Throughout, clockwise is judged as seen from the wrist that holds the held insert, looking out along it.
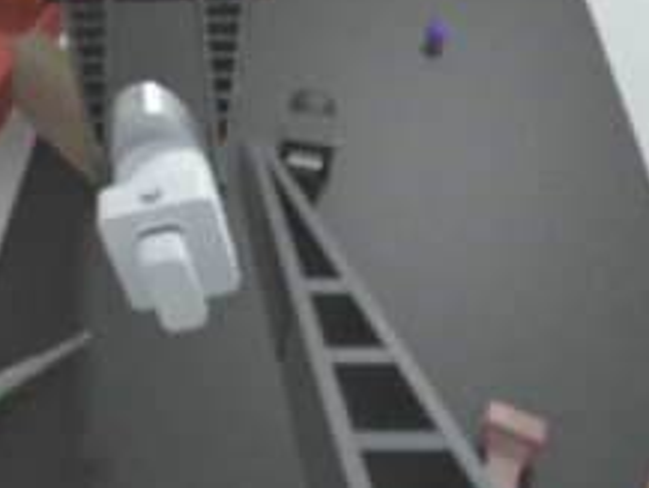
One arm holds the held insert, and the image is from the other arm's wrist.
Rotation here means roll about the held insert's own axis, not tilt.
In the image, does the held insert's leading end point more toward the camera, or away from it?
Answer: toward
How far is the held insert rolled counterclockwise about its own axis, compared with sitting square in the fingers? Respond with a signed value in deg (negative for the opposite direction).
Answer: -14
